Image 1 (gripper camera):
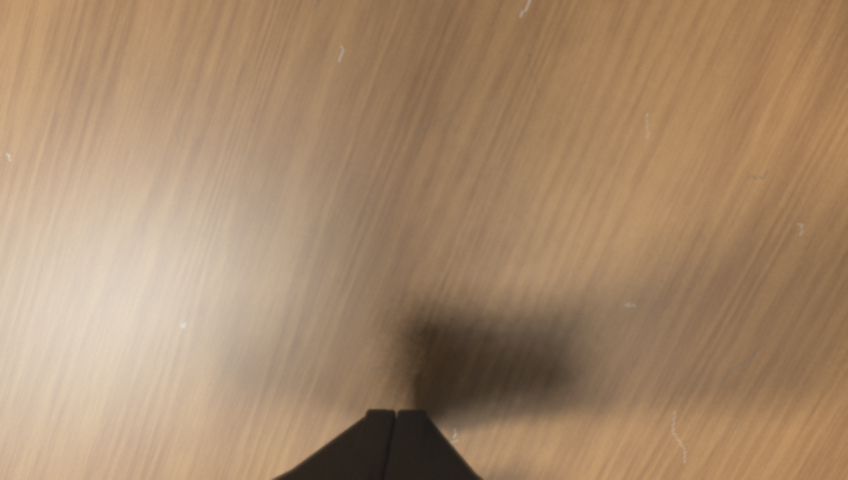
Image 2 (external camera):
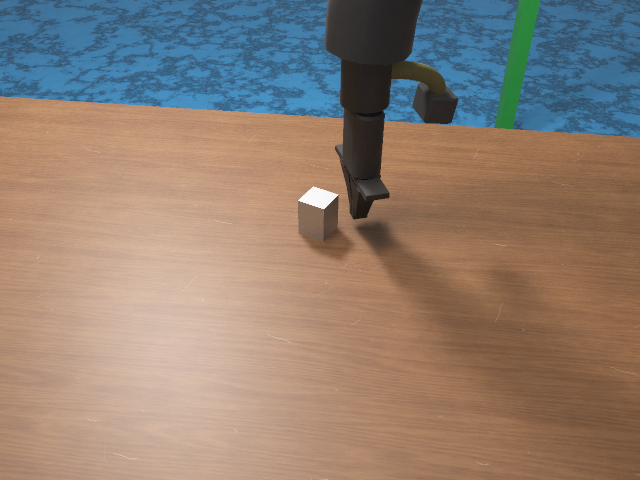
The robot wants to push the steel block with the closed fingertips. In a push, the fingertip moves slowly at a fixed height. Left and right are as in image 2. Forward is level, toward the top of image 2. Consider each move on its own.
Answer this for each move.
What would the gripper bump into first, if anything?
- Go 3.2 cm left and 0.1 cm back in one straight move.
The steel block
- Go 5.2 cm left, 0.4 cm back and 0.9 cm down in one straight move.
The steel block
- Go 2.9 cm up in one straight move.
Nothing
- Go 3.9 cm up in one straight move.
Nothing
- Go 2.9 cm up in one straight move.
Nothing
